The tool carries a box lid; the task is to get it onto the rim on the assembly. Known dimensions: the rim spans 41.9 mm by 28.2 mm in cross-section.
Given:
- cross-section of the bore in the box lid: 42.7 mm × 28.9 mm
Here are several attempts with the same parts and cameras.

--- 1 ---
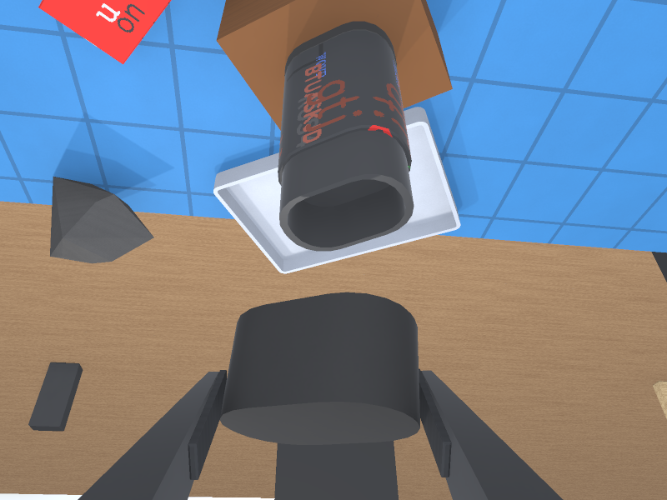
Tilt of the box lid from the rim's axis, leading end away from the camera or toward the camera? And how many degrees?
5° toward

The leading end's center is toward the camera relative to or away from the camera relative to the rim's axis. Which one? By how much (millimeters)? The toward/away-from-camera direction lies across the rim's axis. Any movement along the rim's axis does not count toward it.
1.8 mm toward

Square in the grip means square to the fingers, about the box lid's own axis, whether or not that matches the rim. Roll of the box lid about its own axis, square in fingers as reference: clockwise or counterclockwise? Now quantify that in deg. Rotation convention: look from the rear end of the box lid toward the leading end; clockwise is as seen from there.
26° counterclockwise
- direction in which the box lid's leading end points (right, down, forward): [0.06, -0.83, 0.55]

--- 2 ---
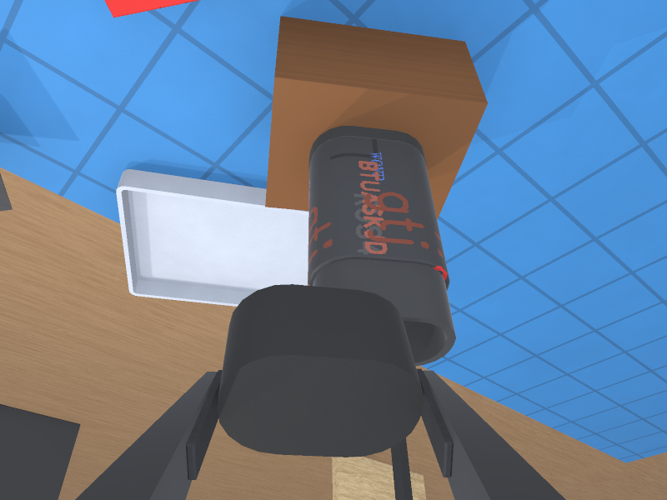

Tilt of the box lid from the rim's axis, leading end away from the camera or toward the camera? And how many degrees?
17° away

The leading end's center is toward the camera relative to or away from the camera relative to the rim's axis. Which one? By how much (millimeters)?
13.8 mm toward

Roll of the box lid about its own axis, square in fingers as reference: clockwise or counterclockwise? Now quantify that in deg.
8° clockwise
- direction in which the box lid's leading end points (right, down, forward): [-0.07, -0.54, 0.84]

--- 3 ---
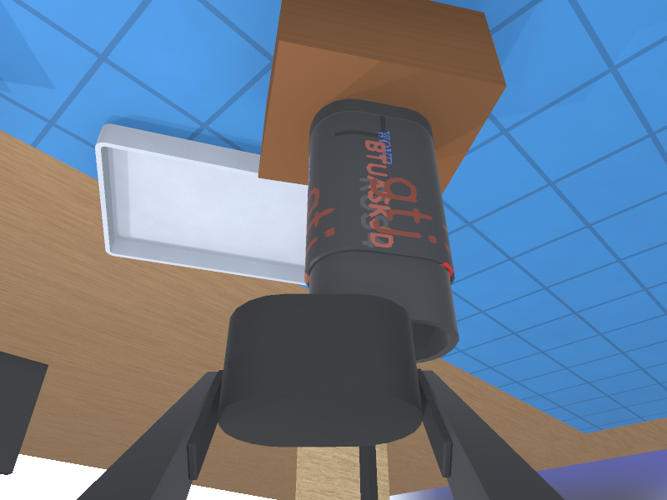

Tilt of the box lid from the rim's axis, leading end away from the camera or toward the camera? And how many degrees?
3° away

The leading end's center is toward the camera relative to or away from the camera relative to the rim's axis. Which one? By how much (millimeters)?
11.0 mm toward

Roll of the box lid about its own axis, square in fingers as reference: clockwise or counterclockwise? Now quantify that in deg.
0°
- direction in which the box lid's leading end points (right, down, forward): [-0.01, -0.78, 0.62]

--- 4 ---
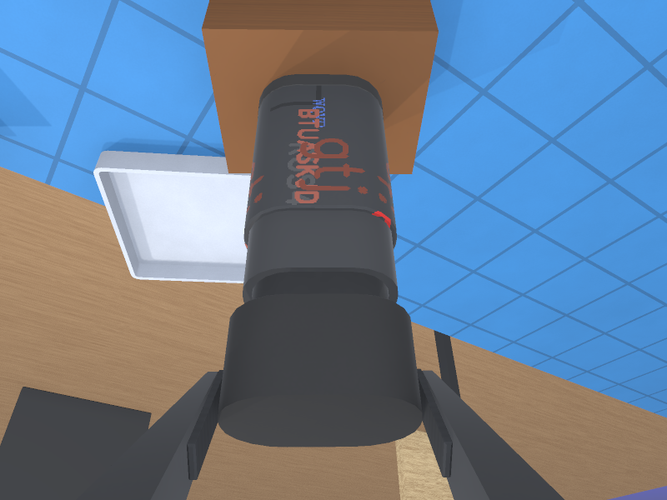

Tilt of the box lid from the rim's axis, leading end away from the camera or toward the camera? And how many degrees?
0°

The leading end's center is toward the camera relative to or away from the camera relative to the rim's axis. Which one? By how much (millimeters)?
0.0 mm

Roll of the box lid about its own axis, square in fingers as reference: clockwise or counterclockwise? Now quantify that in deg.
0°
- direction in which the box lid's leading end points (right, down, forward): [-0.01, -0.78, 0.62]

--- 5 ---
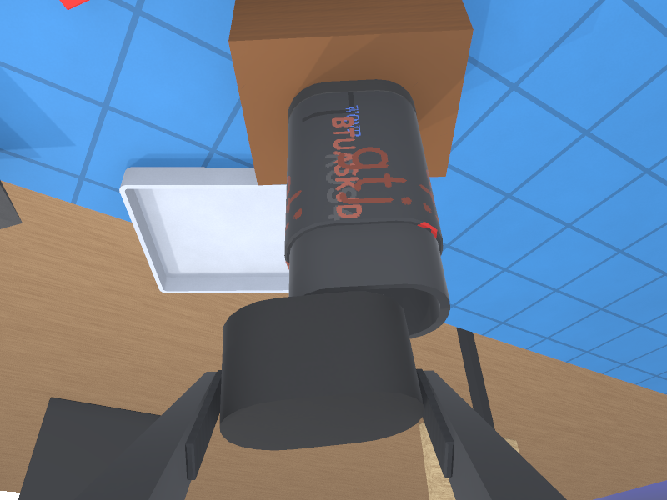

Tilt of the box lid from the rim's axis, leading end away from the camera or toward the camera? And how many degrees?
1° toward

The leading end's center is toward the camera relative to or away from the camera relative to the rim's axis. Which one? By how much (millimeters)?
0.9 mm away

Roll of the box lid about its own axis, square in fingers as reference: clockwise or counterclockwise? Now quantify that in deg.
2° counterclockwise
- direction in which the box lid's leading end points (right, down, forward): [-0.09, -0.79, 0.61]
